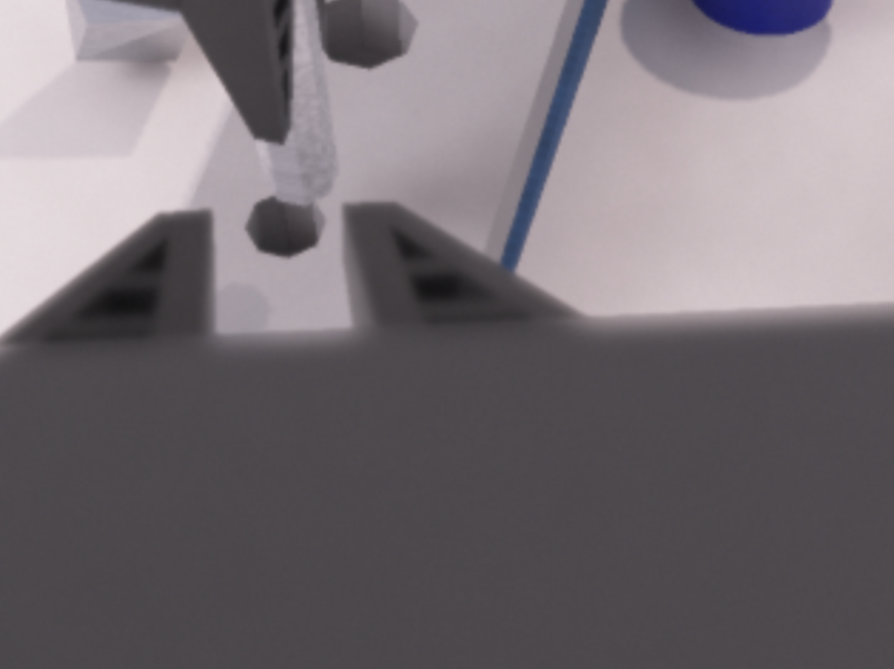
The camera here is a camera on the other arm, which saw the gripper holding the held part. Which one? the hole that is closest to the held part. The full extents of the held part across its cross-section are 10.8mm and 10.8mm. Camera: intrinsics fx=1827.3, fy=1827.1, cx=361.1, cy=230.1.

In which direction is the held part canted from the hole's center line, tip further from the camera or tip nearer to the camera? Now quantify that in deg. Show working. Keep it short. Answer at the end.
If it were straight, the held part would be seen about 36° from end-on
It's seen about 35° from end-on
Its rear end leans 36 - 35 = 1° nearer to the camera, so its tip points further from the camera
So: Further, 1°
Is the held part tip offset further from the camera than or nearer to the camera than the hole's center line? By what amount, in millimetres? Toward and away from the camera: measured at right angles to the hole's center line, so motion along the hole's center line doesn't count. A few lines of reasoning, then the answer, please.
Tip at (301, 177), hole at (285, 224)
Gap along the axis ≈ 13.7 mm
Pushed straight in, it lands at (307, 227)
Its miss has a component of 5.7 px nearer to the camera
Scale that way ≈ 5.08 px/mm
Offset = 5.7 / 5.08 = 1.1 mm
So: Nearer, 1.1 mm
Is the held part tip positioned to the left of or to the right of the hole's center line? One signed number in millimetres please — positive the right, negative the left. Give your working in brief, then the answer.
Tip at (301, 177), hole at (285, 224)
Gap along the axis ≈ 13.7 mm
Pushed straight in, it lands at (307, 227)
Its miss has a component of 21.6 px to the right
Scale that way ≈ 6.18 px/mm
Offset = 21.6 / 6.18 = 3.5 mm
So: 3.5
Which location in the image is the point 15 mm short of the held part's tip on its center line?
(292, 120)
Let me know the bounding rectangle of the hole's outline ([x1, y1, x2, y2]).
[246, 192, 325, 257]
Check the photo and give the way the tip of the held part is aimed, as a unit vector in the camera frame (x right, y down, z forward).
[0.07, 0.54, 0.84]
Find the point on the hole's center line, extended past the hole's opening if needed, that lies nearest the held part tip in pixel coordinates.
(278, 174)
